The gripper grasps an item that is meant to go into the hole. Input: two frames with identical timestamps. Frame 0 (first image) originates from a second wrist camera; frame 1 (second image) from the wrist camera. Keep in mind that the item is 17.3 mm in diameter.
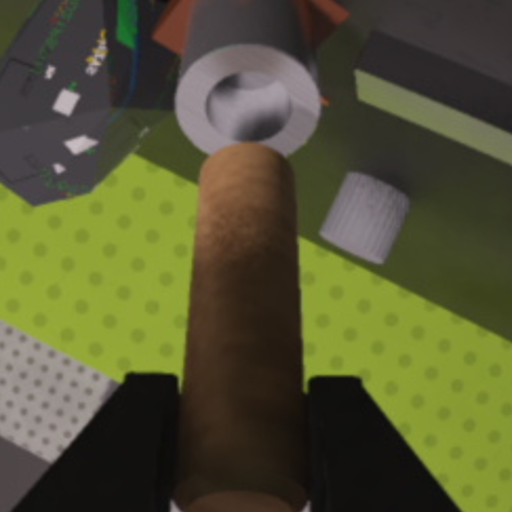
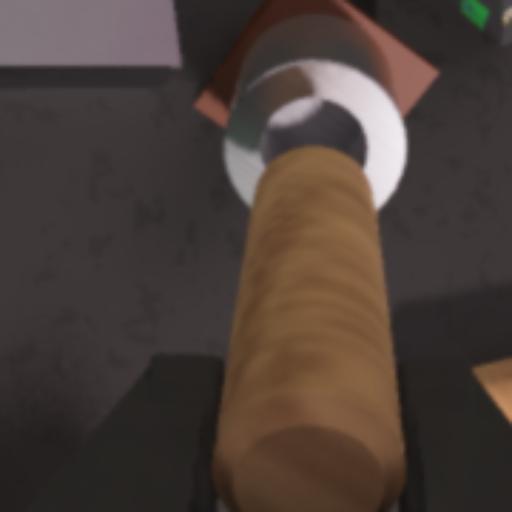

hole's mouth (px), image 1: (248, 108)
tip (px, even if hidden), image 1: (247, 173)
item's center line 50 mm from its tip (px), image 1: (242, 403)
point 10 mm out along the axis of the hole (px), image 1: (248, 137)
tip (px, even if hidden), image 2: (313, 198)
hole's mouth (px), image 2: (314, 150)
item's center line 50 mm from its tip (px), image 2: (310, 383)
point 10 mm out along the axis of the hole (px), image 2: (314, 171)
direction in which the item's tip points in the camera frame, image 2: [0.03, -0.32, 0.95]
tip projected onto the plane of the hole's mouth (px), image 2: (314, 150)
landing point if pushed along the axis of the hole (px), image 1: (248, 108)
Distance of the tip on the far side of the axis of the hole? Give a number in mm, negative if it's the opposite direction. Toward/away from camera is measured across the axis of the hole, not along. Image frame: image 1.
0.0
